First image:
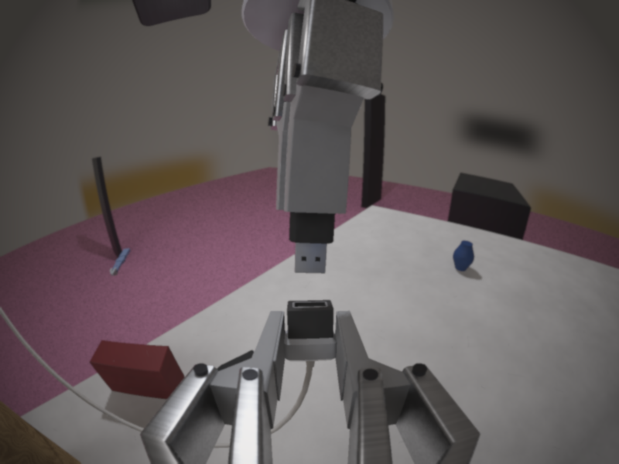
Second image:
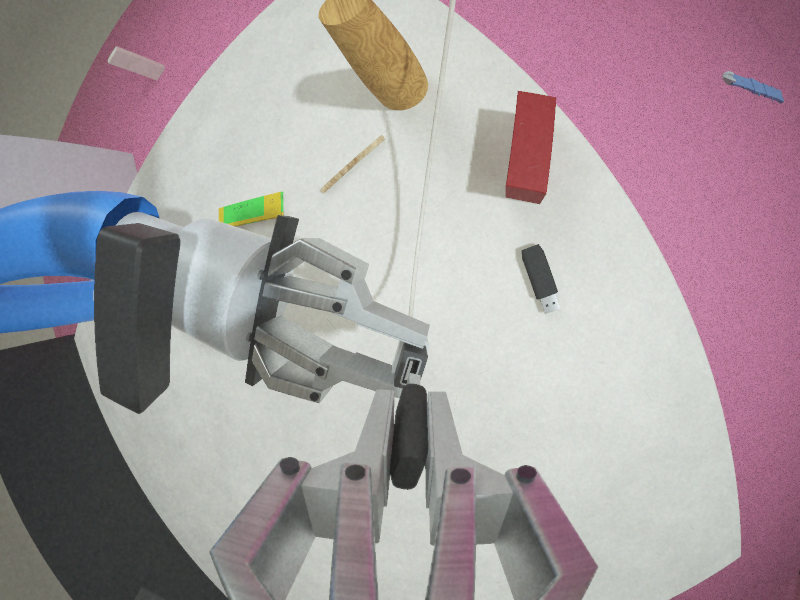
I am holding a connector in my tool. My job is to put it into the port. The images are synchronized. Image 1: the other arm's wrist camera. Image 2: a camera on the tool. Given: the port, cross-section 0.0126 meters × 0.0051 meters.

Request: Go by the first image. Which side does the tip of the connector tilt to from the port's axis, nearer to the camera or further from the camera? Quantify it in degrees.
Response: further, 1 deg
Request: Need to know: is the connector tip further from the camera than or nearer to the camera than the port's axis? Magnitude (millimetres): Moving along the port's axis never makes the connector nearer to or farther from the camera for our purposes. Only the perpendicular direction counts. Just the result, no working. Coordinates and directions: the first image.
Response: 0.0 mm
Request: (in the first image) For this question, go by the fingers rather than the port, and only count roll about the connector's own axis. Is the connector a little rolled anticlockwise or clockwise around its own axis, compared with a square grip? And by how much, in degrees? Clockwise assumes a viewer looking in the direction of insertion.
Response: clockwise, 13 deg
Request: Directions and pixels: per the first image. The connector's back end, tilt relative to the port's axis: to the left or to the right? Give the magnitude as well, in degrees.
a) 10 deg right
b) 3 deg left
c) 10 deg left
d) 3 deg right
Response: d
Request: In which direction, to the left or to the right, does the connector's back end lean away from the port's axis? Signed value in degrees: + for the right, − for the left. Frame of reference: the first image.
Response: +3
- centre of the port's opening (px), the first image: [309, 304]
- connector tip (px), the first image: [309, 271]
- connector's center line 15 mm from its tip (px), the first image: [311, 233]
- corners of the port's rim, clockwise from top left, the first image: [294, 302], [324, 301], [326, 306], [294, 307]
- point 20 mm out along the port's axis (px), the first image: [309, 256]
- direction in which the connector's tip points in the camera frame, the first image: [-0.05, 0.99, 0.11]
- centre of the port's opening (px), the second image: [410, 372]
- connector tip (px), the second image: [411, 386]
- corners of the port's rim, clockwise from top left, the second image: [409, 358], [420, 360], [412, 385], [401, 382]
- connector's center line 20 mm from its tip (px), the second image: [410, 414]
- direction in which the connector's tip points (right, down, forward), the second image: [0.05, -0.26, 0.96]
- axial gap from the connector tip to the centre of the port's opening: 13.8 mm
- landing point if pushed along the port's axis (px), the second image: [410, 372]
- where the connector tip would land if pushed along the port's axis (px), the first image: [309, 304]
